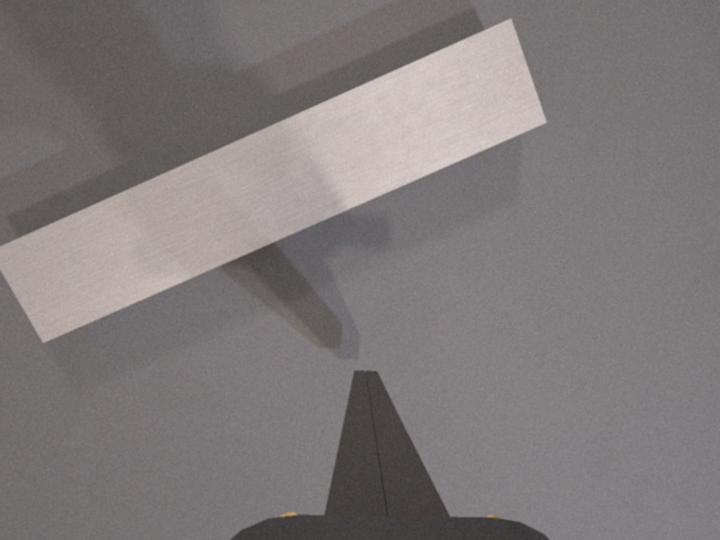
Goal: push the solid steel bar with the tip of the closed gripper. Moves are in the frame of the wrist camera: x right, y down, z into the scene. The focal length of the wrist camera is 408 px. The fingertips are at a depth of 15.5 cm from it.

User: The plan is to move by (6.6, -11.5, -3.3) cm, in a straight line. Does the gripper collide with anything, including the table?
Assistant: No.

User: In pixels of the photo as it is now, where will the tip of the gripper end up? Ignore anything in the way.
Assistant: (586, 30)

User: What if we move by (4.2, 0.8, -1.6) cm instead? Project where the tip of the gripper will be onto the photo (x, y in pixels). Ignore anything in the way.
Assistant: (487, 418)

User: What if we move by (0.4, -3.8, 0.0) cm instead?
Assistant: (376, 282)

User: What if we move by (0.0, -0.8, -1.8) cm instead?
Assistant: (365, 372)
